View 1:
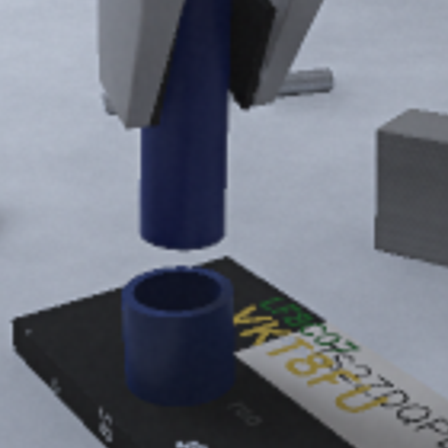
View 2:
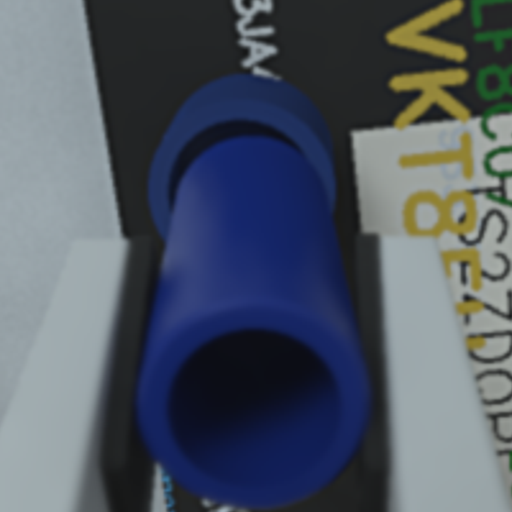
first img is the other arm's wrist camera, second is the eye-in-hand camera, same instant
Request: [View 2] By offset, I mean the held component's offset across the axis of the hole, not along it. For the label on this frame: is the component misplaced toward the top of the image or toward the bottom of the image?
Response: Top
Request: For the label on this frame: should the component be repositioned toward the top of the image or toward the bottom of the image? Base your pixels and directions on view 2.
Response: Bottom
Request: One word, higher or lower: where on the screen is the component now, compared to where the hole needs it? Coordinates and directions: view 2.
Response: higher
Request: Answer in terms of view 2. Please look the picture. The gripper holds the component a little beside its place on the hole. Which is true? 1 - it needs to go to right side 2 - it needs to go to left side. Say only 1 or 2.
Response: 2
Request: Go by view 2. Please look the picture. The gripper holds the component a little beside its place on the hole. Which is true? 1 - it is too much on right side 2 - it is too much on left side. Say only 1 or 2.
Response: 1
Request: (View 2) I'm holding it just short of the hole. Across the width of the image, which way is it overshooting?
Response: To the right.
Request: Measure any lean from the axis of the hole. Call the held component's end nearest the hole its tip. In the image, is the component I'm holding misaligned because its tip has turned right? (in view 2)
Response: No
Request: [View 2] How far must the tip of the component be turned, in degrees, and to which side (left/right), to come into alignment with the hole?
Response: 3 degrees, right
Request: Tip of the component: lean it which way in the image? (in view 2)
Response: Right
